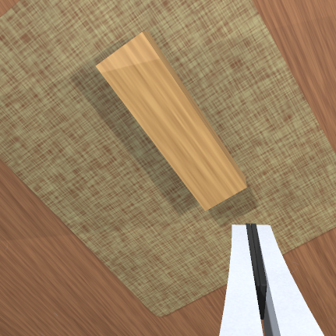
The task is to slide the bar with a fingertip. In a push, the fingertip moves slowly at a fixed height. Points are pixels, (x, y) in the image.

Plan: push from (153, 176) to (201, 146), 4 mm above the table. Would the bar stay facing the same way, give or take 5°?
No
